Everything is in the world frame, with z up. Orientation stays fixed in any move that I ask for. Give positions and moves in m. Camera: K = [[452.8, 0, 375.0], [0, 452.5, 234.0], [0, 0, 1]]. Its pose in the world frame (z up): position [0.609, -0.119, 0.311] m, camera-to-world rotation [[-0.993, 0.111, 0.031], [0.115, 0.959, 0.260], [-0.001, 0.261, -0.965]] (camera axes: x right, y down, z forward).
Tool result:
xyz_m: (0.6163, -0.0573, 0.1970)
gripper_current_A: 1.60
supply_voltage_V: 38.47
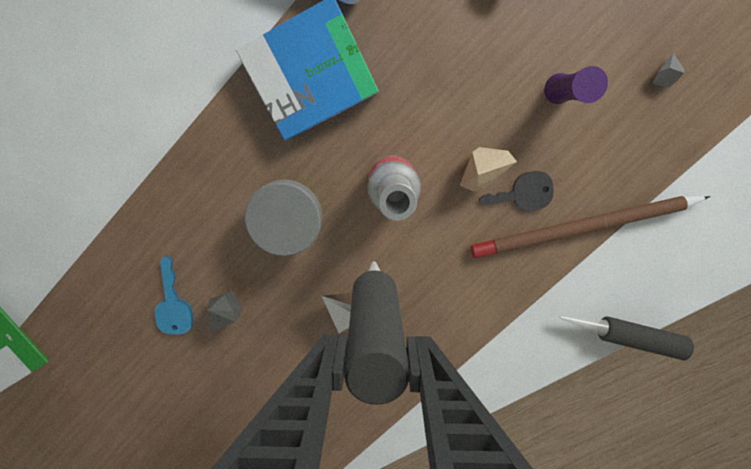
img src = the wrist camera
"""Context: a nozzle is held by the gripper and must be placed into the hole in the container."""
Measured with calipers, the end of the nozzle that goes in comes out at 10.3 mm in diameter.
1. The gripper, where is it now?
(0.6163, -0.0573, 0.1970)
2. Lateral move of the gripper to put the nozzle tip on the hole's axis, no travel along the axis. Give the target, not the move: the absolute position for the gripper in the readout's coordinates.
(0.6029, -0.0795, 0.1970)
